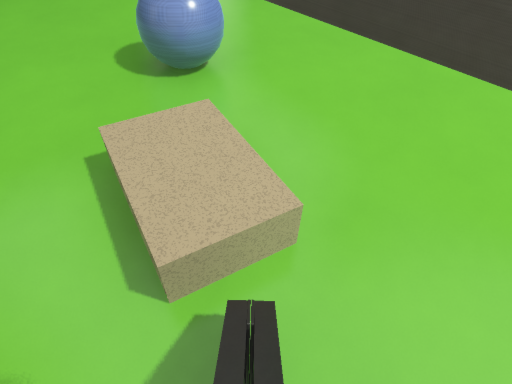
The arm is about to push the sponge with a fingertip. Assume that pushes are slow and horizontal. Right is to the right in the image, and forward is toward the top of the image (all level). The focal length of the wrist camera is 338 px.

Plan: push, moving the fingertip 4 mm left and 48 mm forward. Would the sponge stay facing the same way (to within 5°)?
No.

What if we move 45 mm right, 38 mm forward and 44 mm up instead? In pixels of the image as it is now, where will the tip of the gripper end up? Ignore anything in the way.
[379, 171]

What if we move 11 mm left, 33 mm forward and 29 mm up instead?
[222, 207]

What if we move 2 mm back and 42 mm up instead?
[252, 269]

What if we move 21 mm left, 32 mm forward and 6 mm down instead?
[202, 260]
